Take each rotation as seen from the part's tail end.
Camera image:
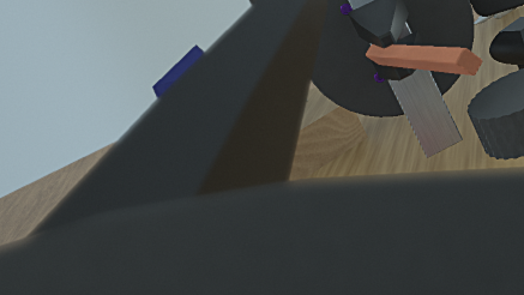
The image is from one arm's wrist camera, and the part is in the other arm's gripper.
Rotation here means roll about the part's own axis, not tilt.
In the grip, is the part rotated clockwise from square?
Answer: yes

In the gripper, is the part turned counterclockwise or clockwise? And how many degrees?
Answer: clockwise, 29°
